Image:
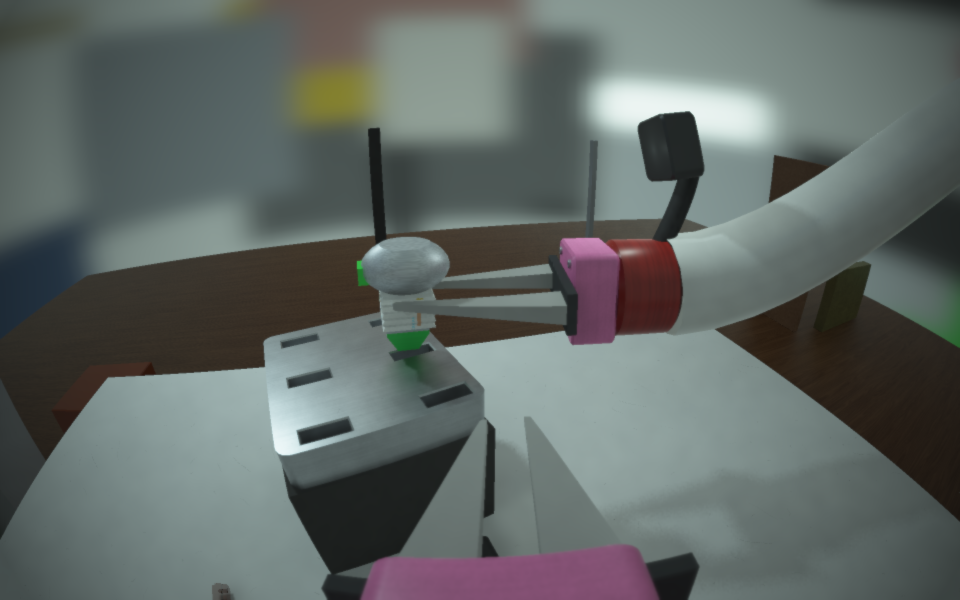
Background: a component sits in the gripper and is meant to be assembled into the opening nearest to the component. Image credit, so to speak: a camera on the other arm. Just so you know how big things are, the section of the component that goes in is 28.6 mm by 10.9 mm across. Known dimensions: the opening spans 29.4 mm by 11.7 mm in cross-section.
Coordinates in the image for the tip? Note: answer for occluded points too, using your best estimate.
(408, 347)

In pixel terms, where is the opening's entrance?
(412, 351)

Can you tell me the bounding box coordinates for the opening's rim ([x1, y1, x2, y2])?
[389, 342, 434, 360]

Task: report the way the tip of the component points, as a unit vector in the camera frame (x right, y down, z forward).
[-0.07, 0.87, 0.48]

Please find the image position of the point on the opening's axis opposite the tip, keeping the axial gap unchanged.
(411, 347)

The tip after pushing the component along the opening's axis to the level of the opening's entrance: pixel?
(408, 350)

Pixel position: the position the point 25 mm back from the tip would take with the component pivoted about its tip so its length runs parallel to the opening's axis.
(404, 315)

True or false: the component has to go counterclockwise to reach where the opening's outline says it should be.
True.

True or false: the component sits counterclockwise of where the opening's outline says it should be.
False.

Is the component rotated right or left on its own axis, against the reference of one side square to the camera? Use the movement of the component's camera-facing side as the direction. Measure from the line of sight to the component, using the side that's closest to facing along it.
right

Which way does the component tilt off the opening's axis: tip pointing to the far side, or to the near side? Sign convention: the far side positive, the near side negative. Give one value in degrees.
7

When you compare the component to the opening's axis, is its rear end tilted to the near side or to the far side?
near side

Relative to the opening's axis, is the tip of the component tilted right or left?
left

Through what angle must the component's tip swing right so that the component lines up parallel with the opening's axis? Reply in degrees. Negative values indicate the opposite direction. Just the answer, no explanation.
3

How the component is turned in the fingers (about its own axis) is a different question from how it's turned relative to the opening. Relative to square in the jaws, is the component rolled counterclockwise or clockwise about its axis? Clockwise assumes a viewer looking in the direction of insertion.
counterclockwise

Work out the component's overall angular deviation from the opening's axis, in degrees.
8°

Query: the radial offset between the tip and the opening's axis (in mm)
2.9 mm
